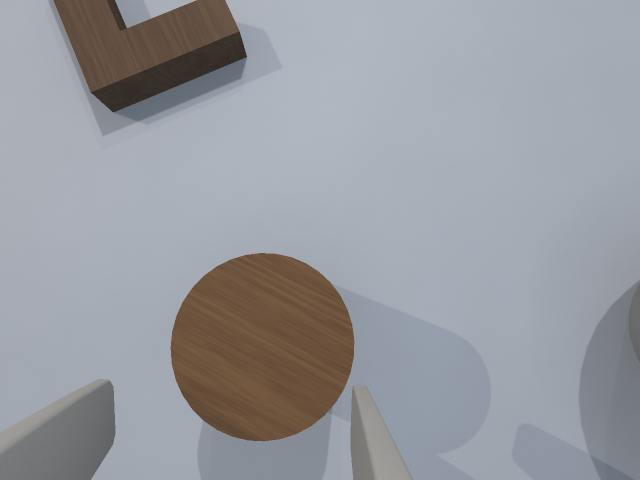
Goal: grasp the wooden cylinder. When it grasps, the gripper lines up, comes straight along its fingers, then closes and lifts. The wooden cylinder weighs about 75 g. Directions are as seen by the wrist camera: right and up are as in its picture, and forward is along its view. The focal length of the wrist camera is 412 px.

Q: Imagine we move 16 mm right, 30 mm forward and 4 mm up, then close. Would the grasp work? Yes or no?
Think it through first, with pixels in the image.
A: Open fingertips: (215, 358) and (395, 362)
Their height above the table: 47 mm
Way in: a finger hits the wooden cylinder at (194, 411).
Answer: No

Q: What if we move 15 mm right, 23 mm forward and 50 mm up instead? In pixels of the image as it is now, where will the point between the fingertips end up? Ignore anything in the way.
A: (299, 207)

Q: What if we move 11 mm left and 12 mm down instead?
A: (188, 461)
